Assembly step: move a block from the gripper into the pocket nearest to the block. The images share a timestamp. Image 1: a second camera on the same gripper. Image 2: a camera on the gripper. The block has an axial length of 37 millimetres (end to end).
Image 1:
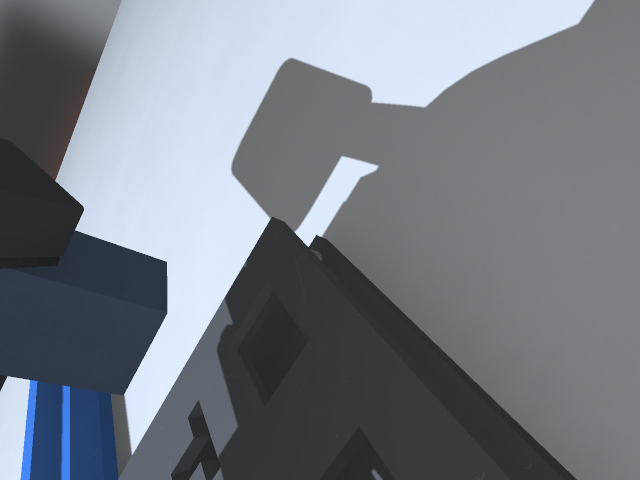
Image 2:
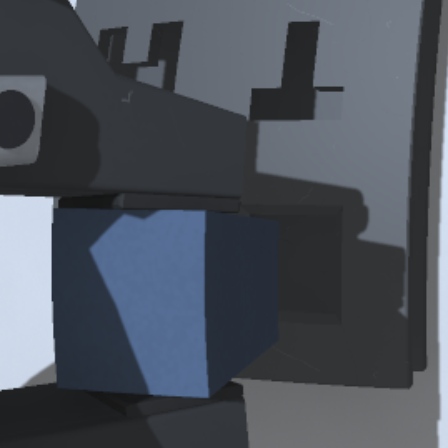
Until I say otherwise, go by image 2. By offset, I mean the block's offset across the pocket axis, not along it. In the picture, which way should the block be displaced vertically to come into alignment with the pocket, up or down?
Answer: Up
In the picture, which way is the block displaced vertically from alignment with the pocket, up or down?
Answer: Down
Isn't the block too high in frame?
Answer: No
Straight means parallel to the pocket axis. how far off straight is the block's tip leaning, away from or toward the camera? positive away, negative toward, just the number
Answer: +11°
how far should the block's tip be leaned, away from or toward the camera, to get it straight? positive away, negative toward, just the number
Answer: -11°
